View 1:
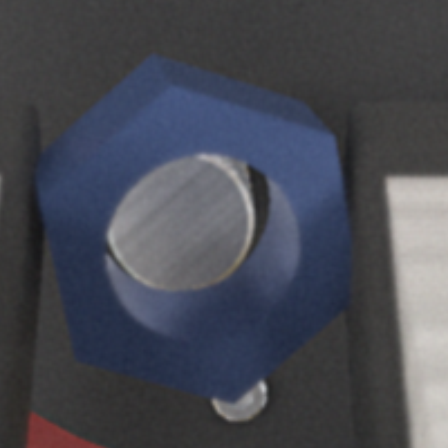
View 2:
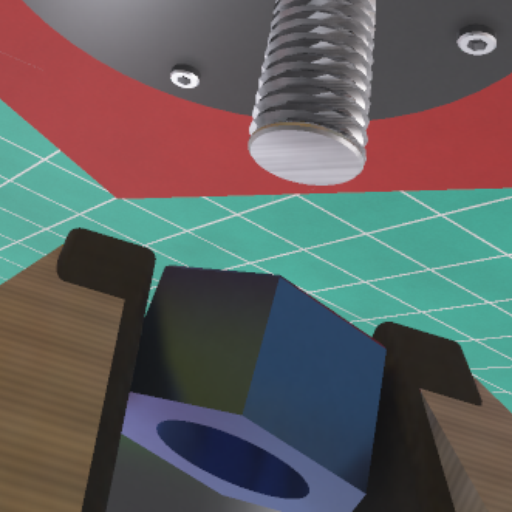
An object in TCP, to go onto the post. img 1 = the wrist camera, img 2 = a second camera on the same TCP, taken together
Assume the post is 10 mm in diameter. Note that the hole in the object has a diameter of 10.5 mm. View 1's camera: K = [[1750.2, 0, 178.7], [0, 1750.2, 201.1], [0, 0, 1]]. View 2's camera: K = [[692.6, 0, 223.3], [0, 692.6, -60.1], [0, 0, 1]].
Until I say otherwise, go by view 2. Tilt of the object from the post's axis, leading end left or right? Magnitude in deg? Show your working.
Leading end at (266, 328)
10 mm back along its center line: (223, 487)
If it were straight, that would be at (241, 497)
The difference has a component of 18.7 px left
At about 15.84 px/mm, that's 18.7 / 15.84 = 1.2 mm
Its rear end leans asin(1.2 / 10) = 7° that way, so its leading end points right
=> Right, 7°

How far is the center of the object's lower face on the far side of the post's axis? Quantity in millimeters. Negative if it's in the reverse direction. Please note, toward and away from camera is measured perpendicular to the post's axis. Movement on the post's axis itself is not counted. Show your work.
Leading end at (266, 328), post at (304, 159)
Gap along the axis ≈ 12.1 mm
Pushed straight on, it lands at (289, 175)
Its miss has a component of 19.0 px farther from the camera
Scale that way ≈ 5.5 px/mm
Offset = 19.0 / 5.5 = 3.5 mm
=> 3.5

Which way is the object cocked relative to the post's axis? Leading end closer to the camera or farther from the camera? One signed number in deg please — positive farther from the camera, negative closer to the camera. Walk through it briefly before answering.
If it were straight, the object would be seen about 75° from end-on
It's seen about 69° from end-on
Its rear end leans 75 - 69 = 6° closer to the camera, so its leading end points farther from the camera
=> 6
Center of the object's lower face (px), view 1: (182, 205)
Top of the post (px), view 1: (180, 222)
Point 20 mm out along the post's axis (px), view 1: (177, 299)
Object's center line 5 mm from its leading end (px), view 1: (194, 230)
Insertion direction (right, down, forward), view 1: [0.01, -0.20, 0.98]
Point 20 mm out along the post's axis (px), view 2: (264, 452)
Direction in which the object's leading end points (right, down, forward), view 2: [0.32, -0.60, 0.74]
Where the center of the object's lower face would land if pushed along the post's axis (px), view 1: (183, 168)

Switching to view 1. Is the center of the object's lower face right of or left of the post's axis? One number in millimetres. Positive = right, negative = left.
0.2
